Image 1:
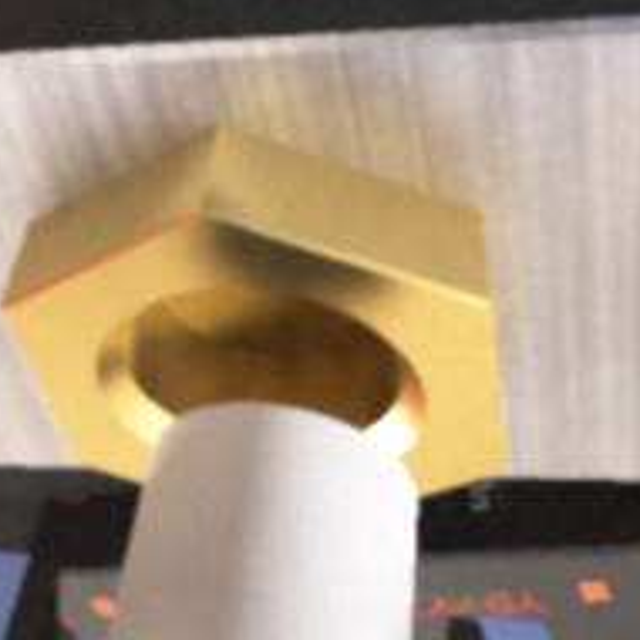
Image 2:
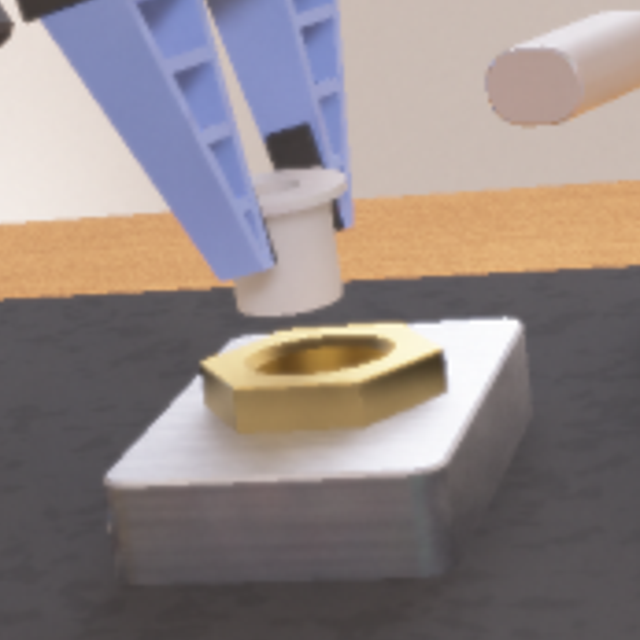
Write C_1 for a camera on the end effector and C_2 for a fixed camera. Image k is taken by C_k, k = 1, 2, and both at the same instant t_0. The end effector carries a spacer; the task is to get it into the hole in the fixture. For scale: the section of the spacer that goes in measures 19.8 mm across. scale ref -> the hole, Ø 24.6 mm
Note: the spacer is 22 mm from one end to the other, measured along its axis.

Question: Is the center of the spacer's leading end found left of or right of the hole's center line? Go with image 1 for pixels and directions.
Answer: Right
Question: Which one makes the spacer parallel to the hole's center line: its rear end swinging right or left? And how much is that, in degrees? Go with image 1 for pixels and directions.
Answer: 3° right
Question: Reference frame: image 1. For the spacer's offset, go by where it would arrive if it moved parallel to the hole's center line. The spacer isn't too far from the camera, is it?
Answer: No, it isn't.
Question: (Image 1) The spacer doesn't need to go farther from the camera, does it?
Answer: Yes, it does.
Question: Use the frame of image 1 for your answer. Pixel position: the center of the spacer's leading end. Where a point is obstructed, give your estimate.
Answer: (281, 480)
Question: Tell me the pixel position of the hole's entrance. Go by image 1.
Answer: (258, 393)
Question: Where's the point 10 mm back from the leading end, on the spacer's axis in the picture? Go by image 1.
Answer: (260, 634)
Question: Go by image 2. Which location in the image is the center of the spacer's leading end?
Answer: (290, 299)
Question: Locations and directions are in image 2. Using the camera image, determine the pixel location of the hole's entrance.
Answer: (319, 354)
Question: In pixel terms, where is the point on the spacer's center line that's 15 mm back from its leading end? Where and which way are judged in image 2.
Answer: (278, 223)
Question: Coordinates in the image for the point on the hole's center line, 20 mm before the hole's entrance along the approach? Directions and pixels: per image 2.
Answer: (306, 251)
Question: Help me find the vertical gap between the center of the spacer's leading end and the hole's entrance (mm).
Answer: 10
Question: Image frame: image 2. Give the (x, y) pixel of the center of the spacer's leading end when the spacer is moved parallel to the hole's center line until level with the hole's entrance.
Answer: (296, 350)
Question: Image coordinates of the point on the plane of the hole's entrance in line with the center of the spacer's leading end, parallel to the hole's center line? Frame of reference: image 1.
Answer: (293, 356)
